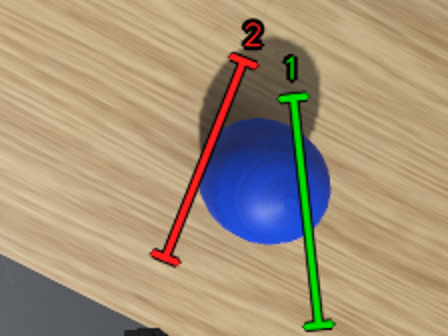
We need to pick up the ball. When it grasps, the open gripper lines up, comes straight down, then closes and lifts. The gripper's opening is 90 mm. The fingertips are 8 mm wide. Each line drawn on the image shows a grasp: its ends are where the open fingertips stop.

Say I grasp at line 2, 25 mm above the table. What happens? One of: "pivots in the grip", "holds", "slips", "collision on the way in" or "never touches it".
slips
